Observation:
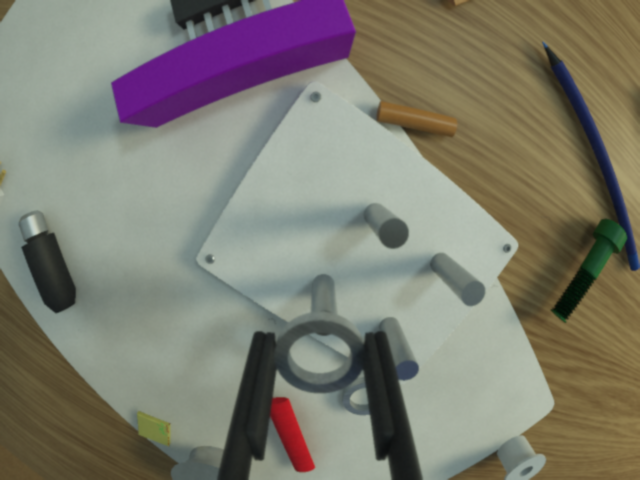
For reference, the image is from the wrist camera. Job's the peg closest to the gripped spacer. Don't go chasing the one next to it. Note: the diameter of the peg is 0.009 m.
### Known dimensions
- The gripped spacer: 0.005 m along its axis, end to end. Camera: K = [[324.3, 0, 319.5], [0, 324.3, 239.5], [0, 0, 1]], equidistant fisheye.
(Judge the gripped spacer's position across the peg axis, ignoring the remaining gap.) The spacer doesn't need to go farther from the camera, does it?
Yes, it does.
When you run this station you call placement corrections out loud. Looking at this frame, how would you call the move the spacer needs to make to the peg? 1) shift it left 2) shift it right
2
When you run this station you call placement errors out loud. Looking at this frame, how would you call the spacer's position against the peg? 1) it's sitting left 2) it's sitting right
1
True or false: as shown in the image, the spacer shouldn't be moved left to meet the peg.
True
